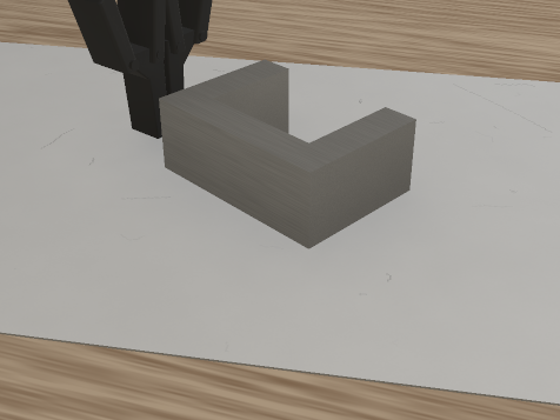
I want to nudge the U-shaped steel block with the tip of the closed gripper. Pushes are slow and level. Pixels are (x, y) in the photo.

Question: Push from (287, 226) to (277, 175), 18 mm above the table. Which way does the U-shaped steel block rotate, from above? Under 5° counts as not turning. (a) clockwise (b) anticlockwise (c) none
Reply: b
